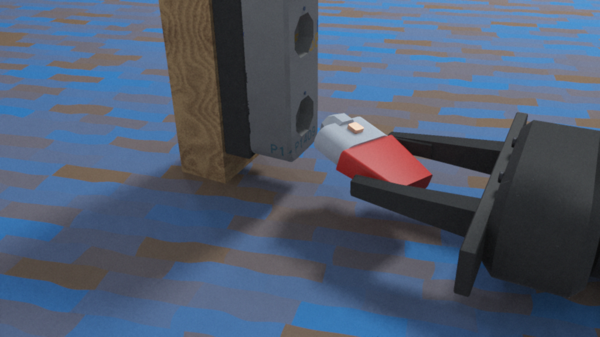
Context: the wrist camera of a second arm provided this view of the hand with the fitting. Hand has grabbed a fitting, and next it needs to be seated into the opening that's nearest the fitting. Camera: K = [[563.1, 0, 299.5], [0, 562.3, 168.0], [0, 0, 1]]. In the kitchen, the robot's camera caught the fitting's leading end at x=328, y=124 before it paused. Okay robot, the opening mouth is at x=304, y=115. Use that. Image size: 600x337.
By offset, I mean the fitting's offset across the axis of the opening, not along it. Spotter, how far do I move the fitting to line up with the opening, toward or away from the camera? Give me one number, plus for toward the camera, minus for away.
+4 mm
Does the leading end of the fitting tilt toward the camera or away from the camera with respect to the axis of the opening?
away
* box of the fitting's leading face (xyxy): [319, 114, 336, 134]
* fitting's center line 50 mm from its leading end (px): x=398, y=177
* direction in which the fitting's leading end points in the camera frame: [-0.65, -0.55, 0.53]
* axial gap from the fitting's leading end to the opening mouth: 13 mm
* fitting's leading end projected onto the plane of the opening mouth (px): x=306, y=120
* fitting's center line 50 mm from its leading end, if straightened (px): x=421, y=143
